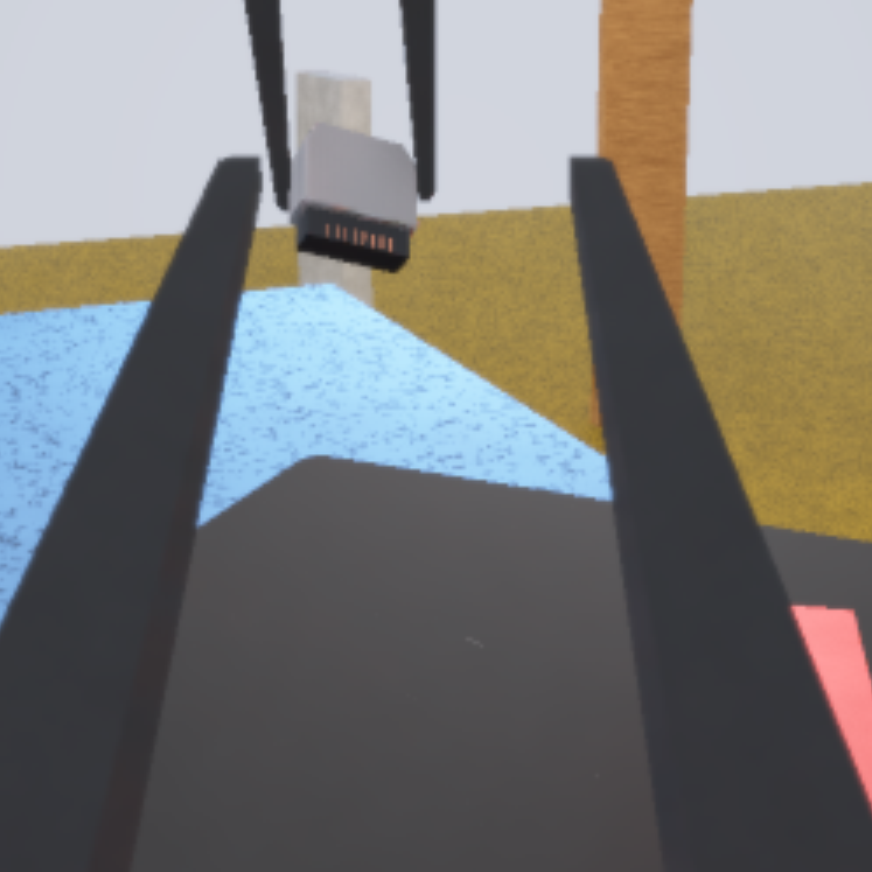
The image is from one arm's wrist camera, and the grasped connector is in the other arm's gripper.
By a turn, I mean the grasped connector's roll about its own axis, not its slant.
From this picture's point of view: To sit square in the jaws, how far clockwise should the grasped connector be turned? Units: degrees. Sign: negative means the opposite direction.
-23.7
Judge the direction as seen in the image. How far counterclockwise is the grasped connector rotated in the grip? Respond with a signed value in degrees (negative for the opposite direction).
-23.7
